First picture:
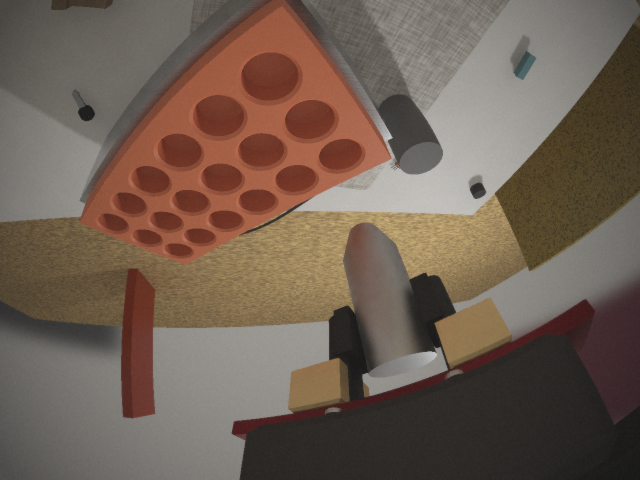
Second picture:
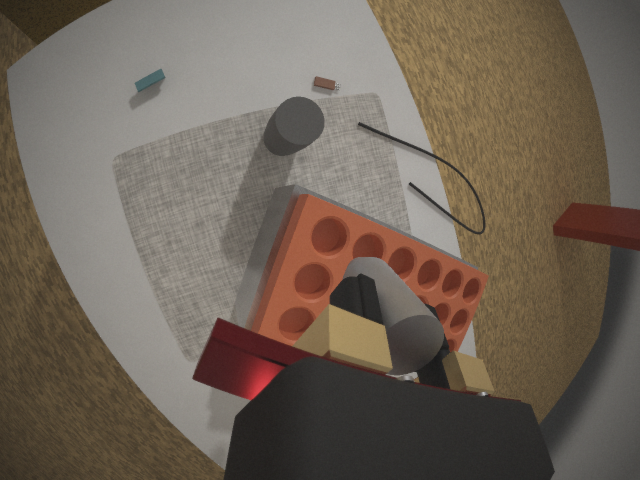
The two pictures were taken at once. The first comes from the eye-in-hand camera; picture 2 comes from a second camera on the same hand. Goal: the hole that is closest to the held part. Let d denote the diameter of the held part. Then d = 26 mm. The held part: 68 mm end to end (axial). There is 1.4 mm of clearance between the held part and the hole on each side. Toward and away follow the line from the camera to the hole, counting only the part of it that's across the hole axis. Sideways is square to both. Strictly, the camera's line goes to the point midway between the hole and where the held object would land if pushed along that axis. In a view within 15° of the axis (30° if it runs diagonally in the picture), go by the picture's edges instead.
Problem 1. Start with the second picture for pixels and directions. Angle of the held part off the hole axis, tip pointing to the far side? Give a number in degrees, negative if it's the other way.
7
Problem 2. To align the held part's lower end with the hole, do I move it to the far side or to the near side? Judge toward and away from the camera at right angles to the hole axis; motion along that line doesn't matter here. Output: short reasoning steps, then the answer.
The second picture: tip at [359, 269], hole at [330, 237]
The first picture: tip at [362, 232], hole at [341, 157]
Let g be the gap along the axis, d the offset away from the second picture's camera, and s the offset downward in the second picture
s ≈ 10.8 mm
In the second picture it looks 20.6 mm out along the axis: 0.39 g + 0.92 d - 0.06 s = 20.6
In the first picture it looks 38.5 mm out along the axis: 0.72 g + 0.18 d - 0.67 s = 38.5
Solving: g = 64.6 mm, d = -4.3 mm
So: Far side
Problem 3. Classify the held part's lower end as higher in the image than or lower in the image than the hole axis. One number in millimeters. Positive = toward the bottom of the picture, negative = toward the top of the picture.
10.8
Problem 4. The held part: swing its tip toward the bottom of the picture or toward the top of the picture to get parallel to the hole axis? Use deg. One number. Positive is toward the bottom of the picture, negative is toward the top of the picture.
13
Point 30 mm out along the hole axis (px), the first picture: [350, 192]
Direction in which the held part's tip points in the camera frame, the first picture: [-0.13, -0.73, 0.67]
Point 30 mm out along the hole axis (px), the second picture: [347, 243]
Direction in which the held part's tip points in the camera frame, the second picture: [-0.13, -0.30, 0.95]
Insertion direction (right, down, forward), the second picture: [-0.33, -0.14, 0.93]
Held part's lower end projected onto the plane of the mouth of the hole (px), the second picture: [320, 248]
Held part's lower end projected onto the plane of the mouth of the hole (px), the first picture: [339, 144]
